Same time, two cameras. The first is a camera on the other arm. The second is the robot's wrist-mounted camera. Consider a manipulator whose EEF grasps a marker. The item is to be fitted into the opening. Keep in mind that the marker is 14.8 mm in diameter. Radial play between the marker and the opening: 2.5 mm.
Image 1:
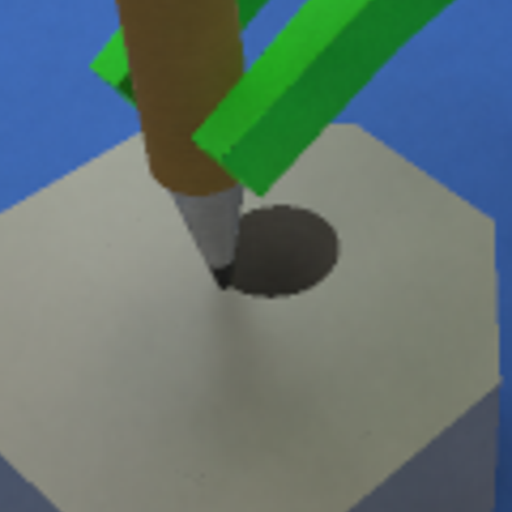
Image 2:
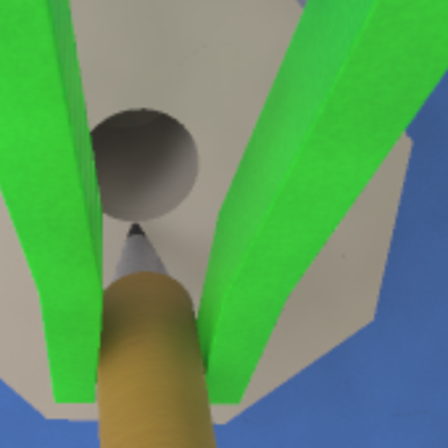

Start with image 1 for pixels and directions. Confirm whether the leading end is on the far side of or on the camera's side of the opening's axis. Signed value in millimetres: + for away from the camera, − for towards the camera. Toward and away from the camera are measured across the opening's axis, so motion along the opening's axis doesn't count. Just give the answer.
-6.4

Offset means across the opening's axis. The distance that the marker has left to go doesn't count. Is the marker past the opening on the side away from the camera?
No

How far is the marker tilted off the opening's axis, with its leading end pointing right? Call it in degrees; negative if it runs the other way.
1
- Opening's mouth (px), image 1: (276, 250)
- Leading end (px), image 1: (224, 286)
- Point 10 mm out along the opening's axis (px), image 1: (271, 206)
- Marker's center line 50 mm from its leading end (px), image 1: (183, 36)
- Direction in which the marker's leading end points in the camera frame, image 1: [-0.07, 0.71, 0.70]
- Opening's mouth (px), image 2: (137, 166)
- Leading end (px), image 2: (135, 226)
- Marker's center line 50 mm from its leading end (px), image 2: (153, 403)
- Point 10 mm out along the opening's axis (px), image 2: (141, 194)
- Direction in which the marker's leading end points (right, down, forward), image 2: [0.02, -0.60, 0.80]
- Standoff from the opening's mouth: 0.2 mm
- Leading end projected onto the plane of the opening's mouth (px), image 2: (135, 225)
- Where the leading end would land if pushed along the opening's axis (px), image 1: (224, 287)
